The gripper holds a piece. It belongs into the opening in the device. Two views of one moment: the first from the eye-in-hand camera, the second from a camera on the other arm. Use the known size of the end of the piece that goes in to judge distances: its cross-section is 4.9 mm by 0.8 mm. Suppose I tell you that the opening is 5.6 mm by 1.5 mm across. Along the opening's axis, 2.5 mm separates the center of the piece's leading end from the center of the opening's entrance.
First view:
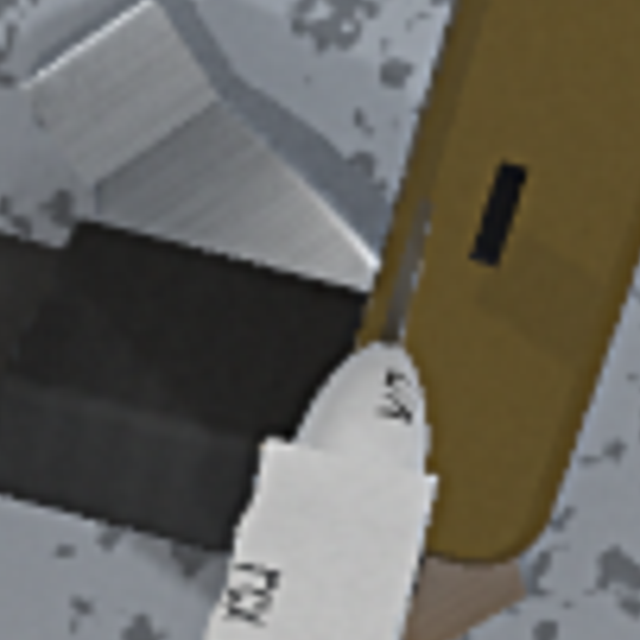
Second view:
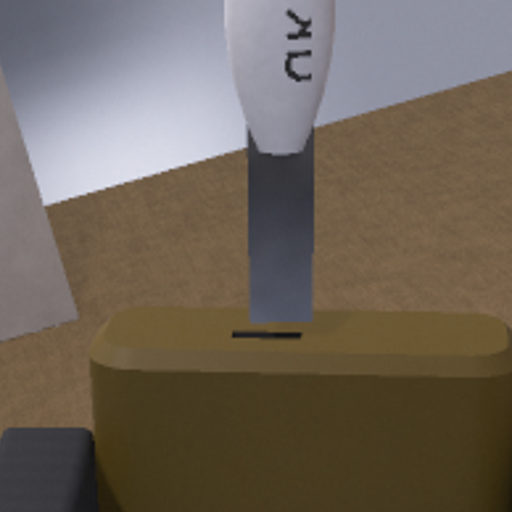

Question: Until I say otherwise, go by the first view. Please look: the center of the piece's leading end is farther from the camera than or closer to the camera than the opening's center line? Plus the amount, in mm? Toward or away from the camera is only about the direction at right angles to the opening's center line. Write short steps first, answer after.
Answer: The first view: tip at (418, 243), opening at (498, 214)
The second view: tip at (281, 320), opening at (266, 335)
Let g be the gap along the axis, d the offset away from the first view's camera, and s the offset to the right in the first view
s ≈ -3.5 mm
In the first view it looks 2.2 mm out along the axis: 0.45 g + 0.89 d + 0.02 s = 2.2
In the second view it looks 1.1 mm out along the axis: 0.93 g - 0.01 d + 0.35 s = 1.1
Solving: g = 2.5 mm, d = 1.3 mm
=> Farther, 1.3 mm
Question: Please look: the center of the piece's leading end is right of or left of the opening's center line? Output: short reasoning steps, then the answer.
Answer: Tip at (418, 243), opening at (498, 214)
Gap along the axis ≈ 2.5 mm
Pushed straight in, it lands at (424, 220)
Its miss has a component of 71.3 px left
Scale that way ≈ 20.1 px/mm
Offset = 71.3 / 20.1 = 3.5 mm
=> Left
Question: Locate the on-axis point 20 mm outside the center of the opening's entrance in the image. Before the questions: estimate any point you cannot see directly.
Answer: (454, 410)
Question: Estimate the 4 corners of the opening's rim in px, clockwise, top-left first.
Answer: (500, 159), (529, 168), (497, 268), (468, 259)
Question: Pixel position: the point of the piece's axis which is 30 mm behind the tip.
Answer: (333, 554)
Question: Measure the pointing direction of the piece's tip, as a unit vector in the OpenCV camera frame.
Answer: [0.19, -0.64, 0.75]
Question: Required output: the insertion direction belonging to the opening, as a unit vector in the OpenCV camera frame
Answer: [0.18, -0.64, 0.75]
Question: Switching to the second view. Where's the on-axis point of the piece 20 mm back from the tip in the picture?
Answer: (280, 58)
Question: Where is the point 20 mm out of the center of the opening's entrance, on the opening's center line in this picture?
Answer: (264, 83)
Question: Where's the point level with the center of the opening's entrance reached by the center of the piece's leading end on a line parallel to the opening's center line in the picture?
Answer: (281, 351)
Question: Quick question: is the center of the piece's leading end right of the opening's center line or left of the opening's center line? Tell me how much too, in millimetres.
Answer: Right, 1.2 mm
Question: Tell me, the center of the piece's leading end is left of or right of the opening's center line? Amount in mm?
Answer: Right, 1.2 mm
